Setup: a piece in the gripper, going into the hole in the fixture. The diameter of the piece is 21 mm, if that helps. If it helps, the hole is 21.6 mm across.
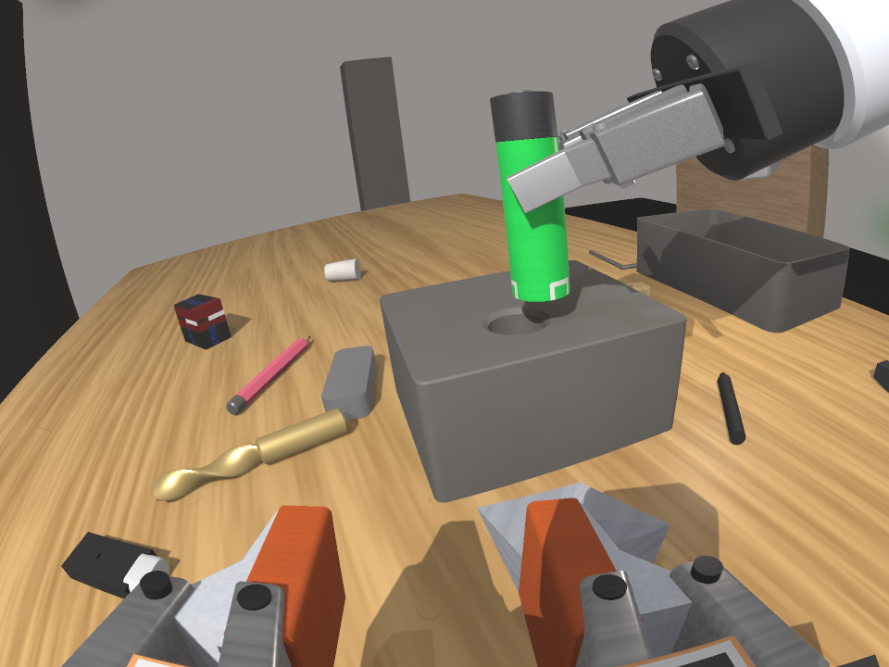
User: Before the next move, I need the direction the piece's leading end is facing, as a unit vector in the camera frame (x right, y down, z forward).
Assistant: [0.14, 0.91, 0.39]
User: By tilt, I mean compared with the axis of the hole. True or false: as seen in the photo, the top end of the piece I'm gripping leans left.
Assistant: True
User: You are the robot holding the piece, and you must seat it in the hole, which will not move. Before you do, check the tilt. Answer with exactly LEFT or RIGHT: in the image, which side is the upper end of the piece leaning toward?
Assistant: LEFT
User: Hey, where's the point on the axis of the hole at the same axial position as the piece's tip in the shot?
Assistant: (514, 293)
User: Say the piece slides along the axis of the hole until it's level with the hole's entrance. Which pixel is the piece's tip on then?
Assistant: (542, 319)
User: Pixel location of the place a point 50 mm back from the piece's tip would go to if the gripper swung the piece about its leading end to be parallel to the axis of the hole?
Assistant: (532, 152)
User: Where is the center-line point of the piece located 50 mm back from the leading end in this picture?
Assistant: (528, 152)
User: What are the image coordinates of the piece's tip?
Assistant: (541, 292)
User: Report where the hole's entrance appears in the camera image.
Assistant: (516, 320)
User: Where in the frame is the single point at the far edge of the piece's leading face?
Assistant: (540, 284)
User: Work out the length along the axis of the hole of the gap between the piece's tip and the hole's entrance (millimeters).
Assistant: 10.6 mm
